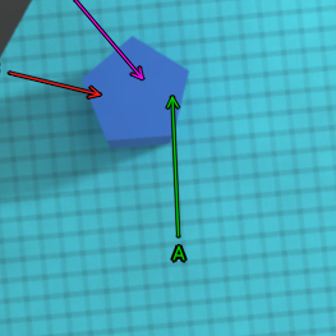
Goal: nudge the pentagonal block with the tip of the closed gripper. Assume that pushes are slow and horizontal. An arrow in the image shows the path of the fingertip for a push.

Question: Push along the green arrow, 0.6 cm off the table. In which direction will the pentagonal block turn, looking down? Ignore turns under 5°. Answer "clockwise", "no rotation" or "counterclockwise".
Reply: counterclockwise
